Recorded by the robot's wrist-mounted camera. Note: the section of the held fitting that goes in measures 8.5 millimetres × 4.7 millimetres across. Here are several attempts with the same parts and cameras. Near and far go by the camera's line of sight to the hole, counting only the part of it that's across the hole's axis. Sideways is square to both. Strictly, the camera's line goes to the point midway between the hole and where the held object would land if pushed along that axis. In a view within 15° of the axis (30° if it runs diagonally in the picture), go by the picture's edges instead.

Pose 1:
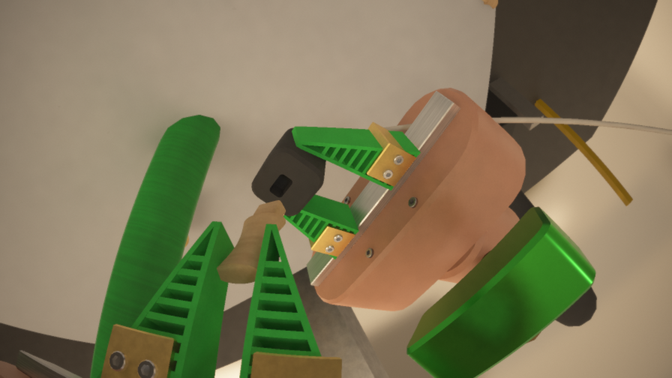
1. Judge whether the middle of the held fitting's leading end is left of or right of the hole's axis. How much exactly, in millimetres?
0.0 mm
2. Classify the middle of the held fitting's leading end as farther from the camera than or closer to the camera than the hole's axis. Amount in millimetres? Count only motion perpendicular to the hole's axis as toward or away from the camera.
4.5 mm closer
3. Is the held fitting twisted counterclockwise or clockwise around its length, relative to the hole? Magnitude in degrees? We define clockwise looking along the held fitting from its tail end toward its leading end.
31 deg clockwise
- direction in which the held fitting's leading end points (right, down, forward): [0.17, -0.54, 0.82]

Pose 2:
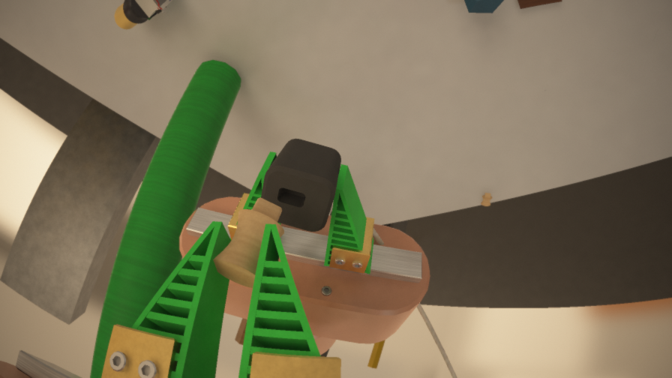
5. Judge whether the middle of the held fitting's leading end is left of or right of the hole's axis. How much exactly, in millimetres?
5.3 mm left
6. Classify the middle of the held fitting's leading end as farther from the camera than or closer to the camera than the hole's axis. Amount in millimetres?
0.6 mm closer
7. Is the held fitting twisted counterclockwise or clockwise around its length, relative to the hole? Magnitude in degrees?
12 deg clockwise
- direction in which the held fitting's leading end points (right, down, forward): [0.12, -0.55, 0.82]

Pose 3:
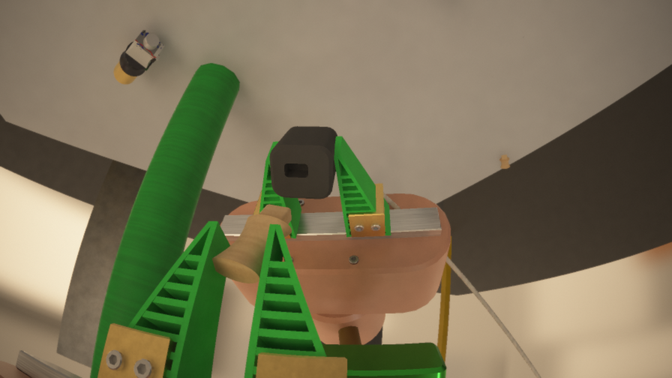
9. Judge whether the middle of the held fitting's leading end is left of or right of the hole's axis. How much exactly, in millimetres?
1.0 mm right
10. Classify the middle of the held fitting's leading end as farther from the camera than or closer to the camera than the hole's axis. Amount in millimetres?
1.7 mm farther
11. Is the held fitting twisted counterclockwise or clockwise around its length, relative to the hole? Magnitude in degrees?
0 deg
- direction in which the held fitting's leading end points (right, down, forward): [0.27, -0.46, 0.84]

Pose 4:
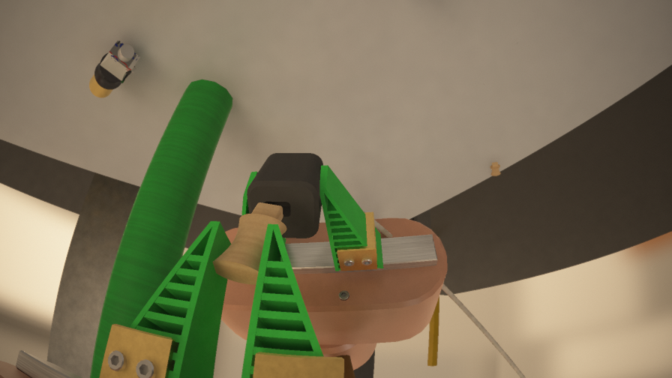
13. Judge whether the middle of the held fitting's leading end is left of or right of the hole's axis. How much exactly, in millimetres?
2.0 mm left
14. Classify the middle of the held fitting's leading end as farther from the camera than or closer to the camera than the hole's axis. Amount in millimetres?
4.6 mm closer
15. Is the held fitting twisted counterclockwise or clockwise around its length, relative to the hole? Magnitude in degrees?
5 deg clockwise
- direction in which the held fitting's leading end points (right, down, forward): [0.14, -0.50, 0.86]

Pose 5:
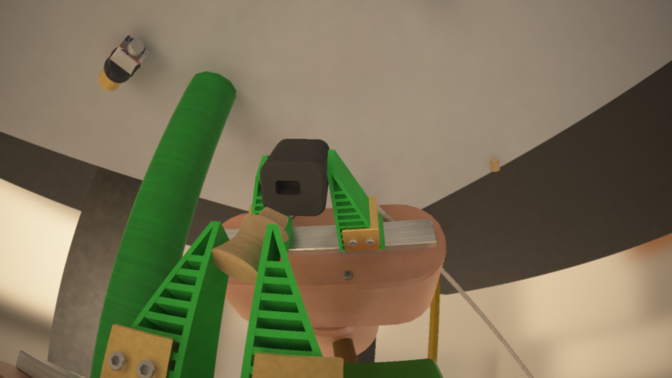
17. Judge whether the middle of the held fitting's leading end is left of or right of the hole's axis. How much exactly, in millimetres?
0.3 mm left
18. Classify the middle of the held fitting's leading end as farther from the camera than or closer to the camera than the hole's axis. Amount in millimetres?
0.4 mm farther
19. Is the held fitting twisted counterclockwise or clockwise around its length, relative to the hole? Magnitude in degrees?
20 deg clockwise
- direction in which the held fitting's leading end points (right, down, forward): [0.21, -0.35, 0.91]

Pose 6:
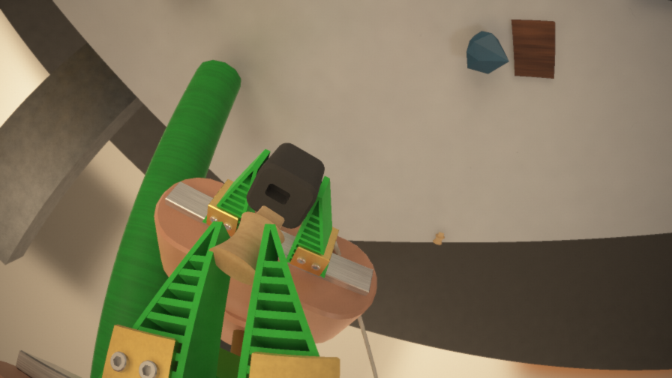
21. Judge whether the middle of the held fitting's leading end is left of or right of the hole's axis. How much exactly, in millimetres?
1.9 mm right
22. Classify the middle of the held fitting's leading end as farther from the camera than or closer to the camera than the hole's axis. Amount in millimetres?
4.9 mm closer
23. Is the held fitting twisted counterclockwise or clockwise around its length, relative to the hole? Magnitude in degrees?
1 deg clockwise
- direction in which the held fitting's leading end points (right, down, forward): [0.15, -0.36, 0.92]

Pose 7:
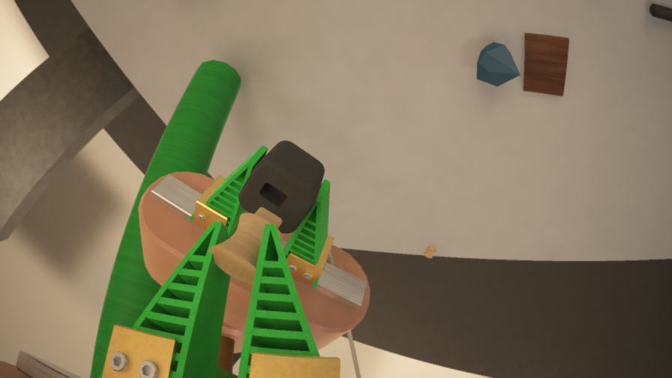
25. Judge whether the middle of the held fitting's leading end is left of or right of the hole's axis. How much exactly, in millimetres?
2.8 mm right
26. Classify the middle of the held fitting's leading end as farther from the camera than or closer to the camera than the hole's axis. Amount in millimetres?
0.6 mm farther
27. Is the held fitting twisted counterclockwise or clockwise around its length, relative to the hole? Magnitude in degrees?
4 deg counterclockwise
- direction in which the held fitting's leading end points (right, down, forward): [0.11, -0.33, 0.94]

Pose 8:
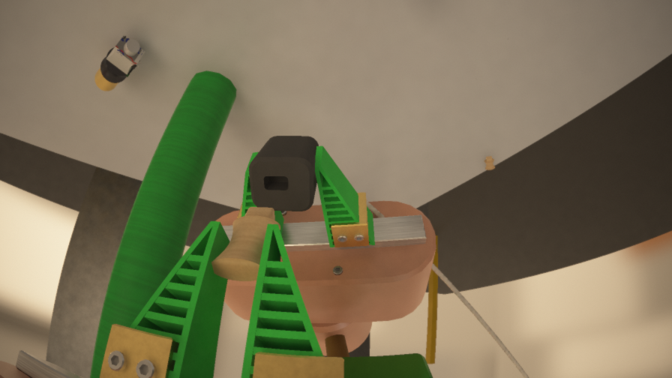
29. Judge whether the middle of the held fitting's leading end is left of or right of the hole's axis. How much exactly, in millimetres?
0.0 mm
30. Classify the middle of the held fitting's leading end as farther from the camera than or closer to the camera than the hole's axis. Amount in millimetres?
0.0 mm
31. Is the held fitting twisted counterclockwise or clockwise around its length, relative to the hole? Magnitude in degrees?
0 deg
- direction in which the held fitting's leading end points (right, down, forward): [0.02, -0.43, 0.90]
